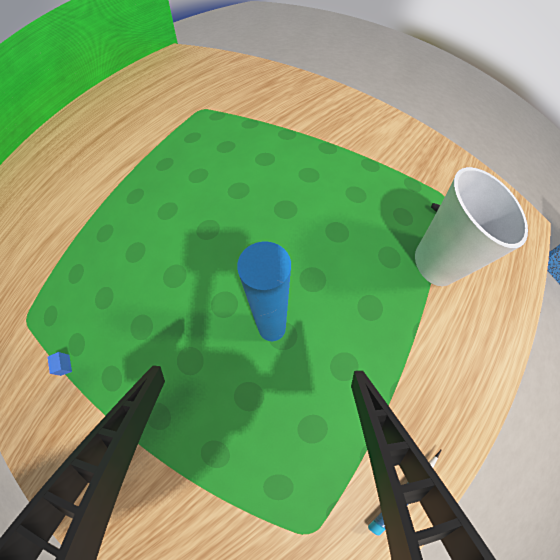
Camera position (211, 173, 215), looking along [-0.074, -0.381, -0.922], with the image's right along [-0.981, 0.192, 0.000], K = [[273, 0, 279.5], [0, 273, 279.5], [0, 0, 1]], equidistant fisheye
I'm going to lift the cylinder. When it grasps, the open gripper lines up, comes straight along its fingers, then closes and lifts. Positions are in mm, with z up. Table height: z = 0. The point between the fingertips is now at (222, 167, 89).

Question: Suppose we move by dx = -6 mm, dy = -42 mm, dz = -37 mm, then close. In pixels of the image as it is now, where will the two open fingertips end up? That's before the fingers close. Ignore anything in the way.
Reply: (188, 312) and (329, 314)

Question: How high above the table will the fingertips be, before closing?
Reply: 52 mm

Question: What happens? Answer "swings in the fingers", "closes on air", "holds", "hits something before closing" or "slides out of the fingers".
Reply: holds

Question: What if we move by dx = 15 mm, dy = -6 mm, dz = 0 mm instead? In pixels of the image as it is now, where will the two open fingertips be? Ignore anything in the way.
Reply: (135, 365) and (318, 374)

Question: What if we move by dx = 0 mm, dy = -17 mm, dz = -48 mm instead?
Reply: (189, 353) and (327, 356)
